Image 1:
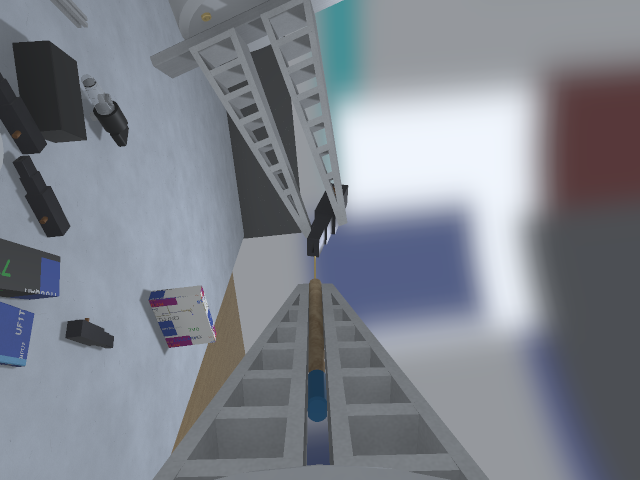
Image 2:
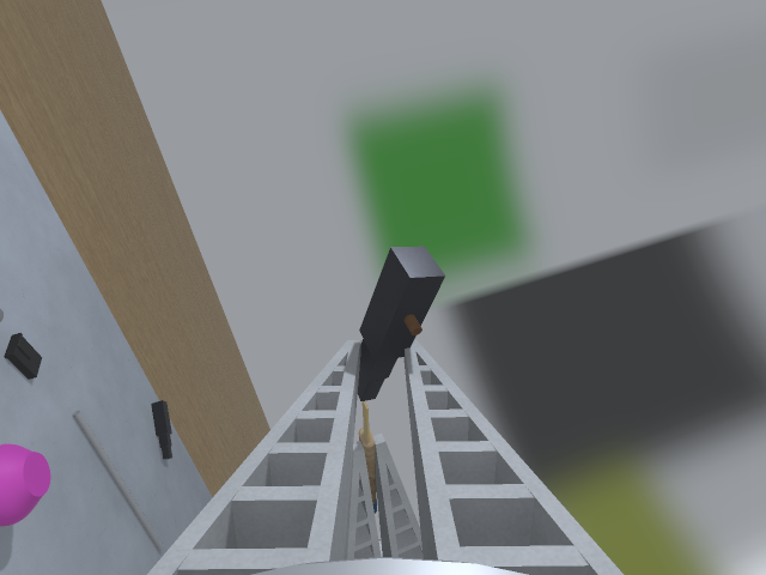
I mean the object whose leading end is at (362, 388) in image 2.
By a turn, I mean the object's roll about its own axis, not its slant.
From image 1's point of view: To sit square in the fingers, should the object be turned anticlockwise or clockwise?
anticlockwise
